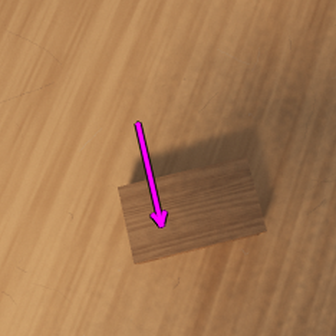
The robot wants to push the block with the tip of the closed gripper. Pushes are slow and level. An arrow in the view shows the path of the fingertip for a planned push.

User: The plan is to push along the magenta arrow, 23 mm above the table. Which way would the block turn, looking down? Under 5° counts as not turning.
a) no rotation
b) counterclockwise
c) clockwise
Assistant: b
